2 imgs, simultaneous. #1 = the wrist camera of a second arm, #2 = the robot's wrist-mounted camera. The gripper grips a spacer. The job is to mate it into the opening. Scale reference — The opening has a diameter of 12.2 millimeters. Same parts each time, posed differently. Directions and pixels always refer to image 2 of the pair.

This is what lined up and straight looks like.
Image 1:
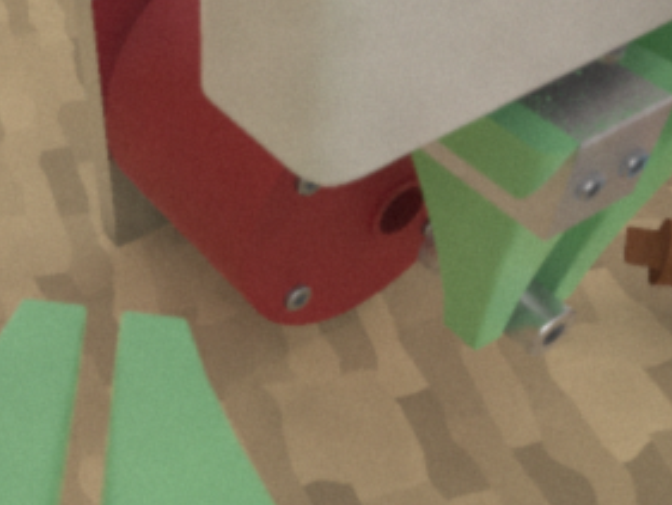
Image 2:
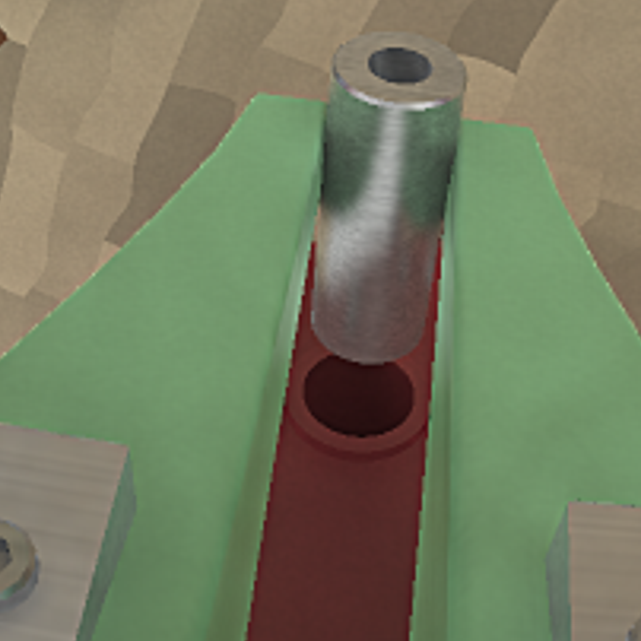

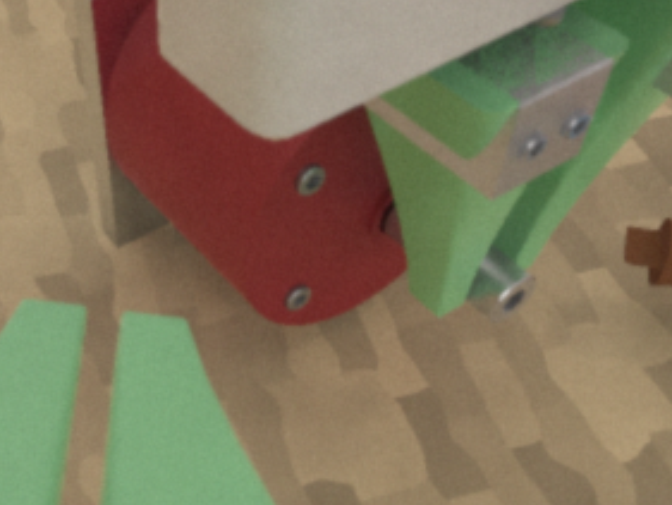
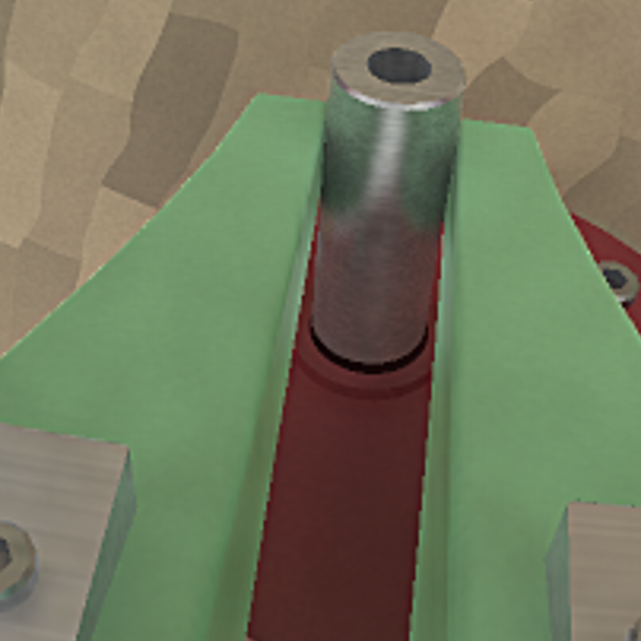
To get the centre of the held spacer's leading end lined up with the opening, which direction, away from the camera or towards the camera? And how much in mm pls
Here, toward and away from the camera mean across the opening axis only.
0 mm

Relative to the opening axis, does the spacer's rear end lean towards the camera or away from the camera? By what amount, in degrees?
0°

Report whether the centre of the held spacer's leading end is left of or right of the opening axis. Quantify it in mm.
0 mm
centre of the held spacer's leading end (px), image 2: [368, 320]
